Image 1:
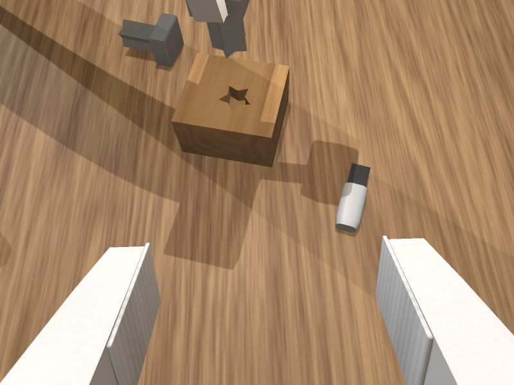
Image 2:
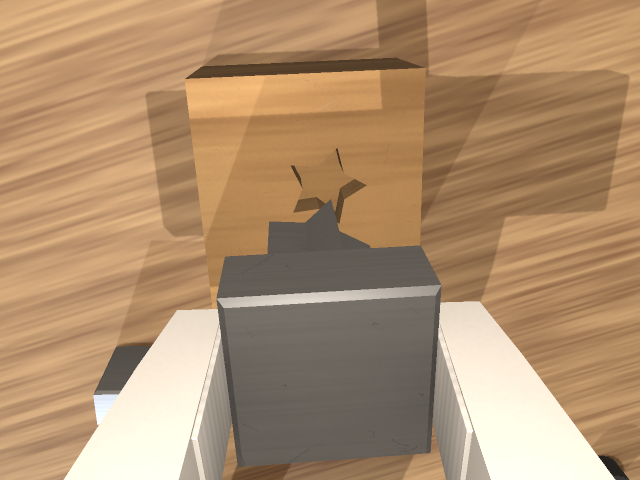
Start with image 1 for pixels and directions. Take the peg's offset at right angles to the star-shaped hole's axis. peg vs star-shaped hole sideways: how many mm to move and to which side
1.7 mm, left
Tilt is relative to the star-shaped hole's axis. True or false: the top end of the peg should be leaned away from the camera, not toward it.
False
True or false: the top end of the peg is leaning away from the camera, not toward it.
True
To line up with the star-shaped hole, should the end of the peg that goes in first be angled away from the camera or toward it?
away
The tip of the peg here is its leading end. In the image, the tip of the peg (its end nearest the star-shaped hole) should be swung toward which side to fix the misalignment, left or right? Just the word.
left
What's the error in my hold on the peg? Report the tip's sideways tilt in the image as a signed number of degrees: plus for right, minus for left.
2°
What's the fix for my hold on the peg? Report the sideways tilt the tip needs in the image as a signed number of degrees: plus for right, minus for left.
-2°
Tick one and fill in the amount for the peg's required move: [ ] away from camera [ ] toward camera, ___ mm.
Toward camera, 5.9 mm
